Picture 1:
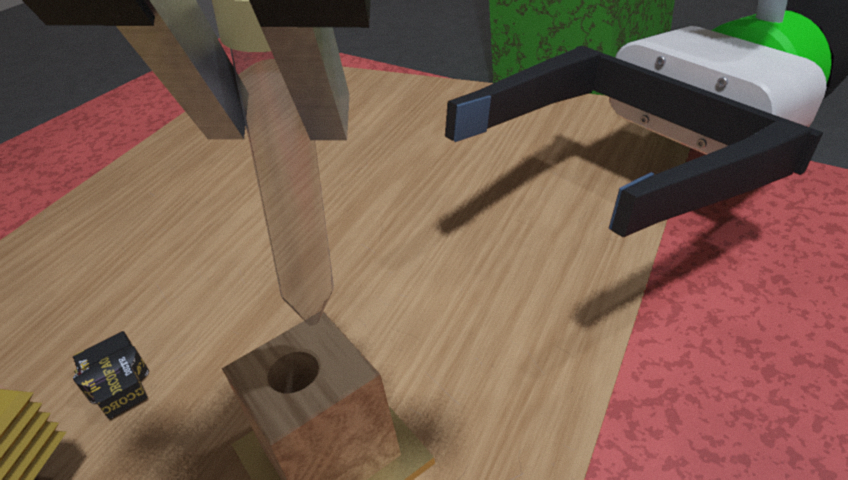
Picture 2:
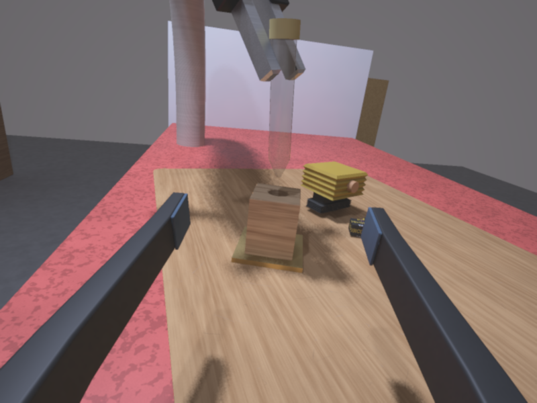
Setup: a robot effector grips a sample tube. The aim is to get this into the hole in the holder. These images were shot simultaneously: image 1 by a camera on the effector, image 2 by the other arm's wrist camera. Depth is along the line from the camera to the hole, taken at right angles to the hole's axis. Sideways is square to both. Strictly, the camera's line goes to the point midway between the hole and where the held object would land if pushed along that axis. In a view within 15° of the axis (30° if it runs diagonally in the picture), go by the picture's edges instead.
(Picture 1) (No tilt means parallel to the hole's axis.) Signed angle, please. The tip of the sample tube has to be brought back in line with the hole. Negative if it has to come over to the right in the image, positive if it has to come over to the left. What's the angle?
-6°

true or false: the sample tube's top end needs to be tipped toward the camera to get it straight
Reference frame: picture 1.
false

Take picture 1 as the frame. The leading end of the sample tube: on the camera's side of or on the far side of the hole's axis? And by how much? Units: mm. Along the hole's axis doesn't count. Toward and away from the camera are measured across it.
2 mm to the far side

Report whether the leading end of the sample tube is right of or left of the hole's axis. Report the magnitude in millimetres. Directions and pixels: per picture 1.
12 mm right

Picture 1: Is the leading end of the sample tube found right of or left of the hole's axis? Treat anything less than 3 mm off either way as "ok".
right

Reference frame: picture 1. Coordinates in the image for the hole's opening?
(292, 370)

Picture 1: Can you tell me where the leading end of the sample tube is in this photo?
(312, 320)

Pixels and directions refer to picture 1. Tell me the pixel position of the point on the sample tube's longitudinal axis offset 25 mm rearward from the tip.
(303, 267)

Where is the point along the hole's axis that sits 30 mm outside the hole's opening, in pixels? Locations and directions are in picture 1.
(269, 312)

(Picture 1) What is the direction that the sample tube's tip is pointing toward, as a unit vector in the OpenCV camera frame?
[0.00, 0.77, 0.64]

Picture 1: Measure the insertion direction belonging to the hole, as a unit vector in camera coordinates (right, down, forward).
[0.12, 0.76, 0.64]

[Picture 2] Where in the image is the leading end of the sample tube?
(278, 176)

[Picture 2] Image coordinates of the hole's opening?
(278, 192)

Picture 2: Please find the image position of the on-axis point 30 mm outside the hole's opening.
(282, 159)

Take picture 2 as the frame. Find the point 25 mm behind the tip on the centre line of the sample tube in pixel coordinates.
(279, 147)

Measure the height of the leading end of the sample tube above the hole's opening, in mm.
18

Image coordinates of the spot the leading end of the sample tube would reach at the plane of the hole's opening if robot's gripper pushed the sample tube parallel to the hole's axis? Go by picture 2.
(275, 196)

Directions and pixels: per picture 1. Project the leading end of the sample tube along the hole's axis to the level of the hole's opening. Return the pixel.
(323, 354)

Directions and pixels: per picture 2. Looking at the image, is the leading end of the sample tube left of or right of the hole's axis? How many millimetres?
2 mm left
